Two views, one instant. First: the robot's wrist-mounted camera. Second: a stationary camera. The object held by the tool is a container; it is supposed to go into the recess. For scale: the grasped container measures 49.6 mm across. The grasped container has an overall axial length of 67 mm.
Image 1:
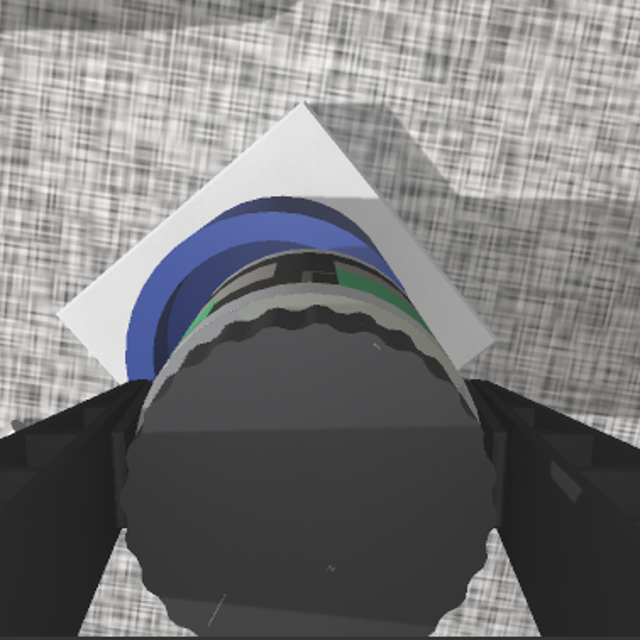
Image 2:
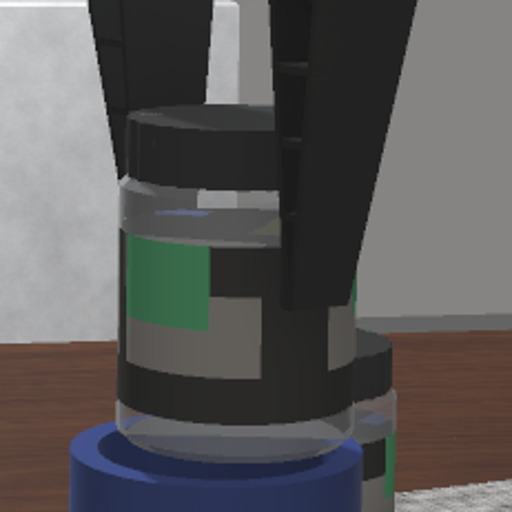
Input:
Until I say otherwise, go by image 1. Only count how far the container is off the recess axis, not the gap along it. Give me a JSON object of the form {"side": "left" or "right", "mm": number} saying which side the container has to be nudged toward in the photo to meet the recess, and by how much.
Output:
{"side": "left", "mm": 7.4}
